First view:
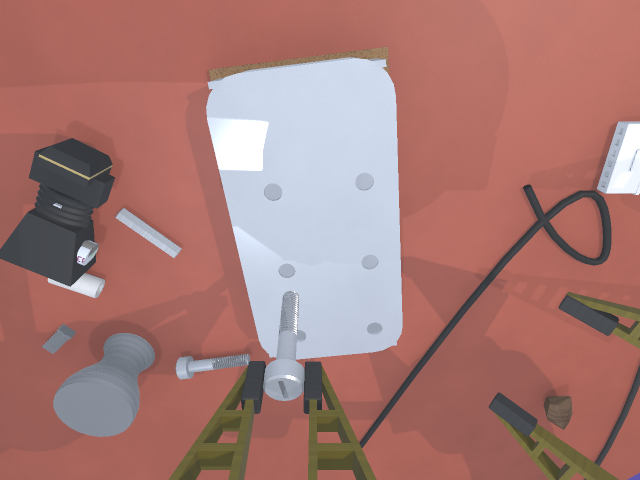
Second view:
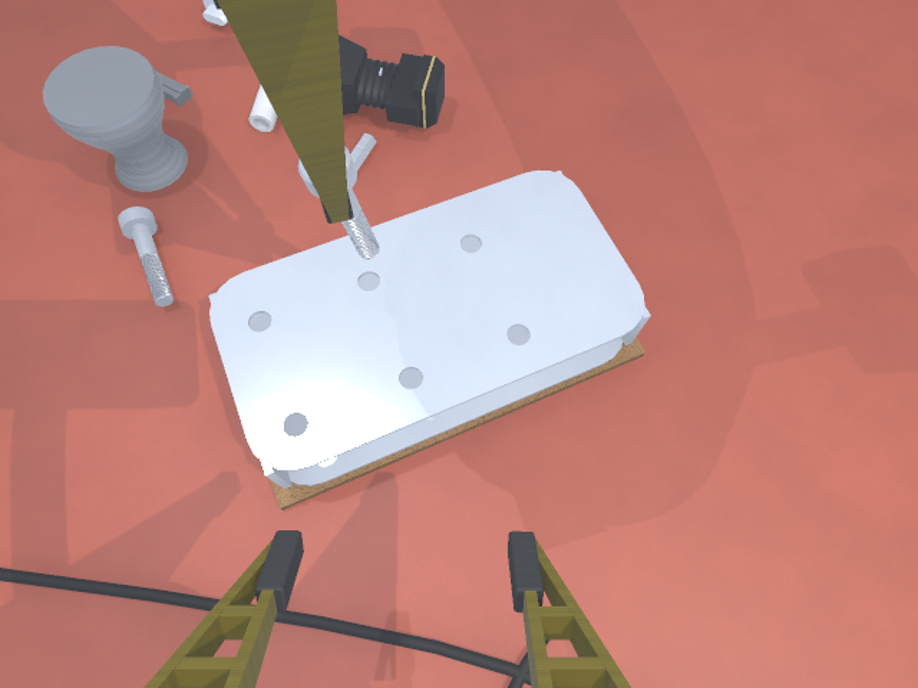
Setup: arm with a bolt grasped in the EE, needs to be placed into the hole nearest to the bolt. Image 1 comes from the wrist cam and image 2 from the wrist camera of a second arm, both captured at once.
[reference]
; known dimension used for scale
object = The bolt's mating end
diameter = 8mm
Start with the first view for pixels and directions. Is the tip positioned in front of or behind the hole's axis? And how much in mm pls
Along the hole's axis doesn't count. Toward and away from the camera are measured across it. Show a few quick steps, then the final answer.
The first view: tip at (291, 296), hole at (286, 270)
The second view: tip at (369, 250), hole at (368, 281)
Let g be the gap along the axis, d the offset away from the first view's camera, and s the offset to the right in the first view
s ≈ 3.6 mm
In the first view it looks 11.7 mm out along the axis: 0.51 g + 0.86 d - 0.01 s = 11.7
In the second view it looks 2.8 mm across the axis (right is positive): -0.99 d - 0.1 s = 2.8
Solving: g = 28.4 mm, d = -3.2 mm
Answer: 3.2 mm in front
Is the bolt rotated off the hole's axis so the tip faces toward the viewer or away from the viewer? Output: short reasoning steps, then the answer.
Tip at (291, 296)
50 mm back along its center line: (283, 388)
If it were straight, that would be at (283, 375)
The difference has a component of 14.1 px away from the viewer
At about 2.04 px/mm, that's 14.1 / 2.04 = 6.9 mm
Its tail end leans asin(6.9 / 50) = 8° that way, so its tip points toward the viewer
Answer: Toward
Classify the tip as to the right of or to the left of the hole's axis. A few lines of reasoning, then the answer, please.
Tip at (291, 296), hole at (286, 270)
Gap along the axis ≈ 28.4 mm
Pushed straight in, it lands at (294, 266)
Its miss has a component of 6.6 px to the right
Scale that way ≈ 1.85 px/mm
Offset = 6.6 / 1.85 = 3.6 mm
Answer: Right
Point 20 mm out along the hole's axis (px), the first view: (284, 291)
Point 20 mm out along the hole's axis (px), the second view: (362, 255)
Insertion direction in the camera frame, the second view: [-0.02, 0.39, 0.92]
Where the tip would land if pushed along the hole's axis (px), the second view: (377, 287)
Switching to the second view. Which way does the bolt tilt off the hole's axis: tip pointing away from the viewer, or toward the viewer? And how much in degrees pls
0°
